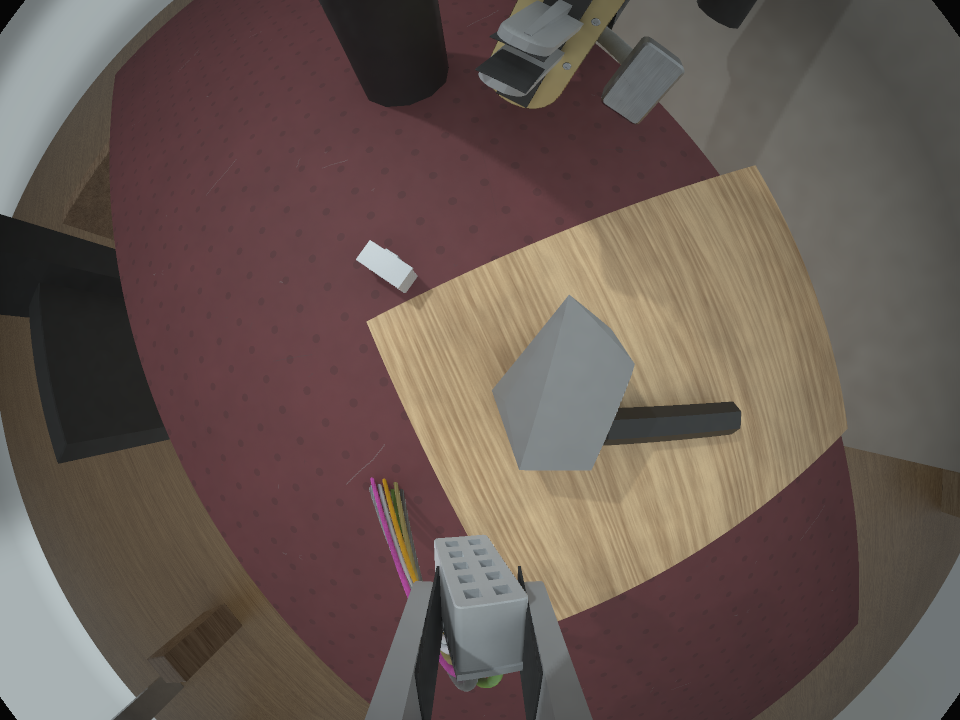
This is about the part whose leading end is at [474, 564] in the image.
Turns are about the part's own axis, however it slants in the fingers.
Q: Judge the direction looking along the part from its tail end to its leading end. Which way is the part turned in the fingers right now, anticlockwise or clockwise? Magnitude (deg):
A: clockwise, 13.4°
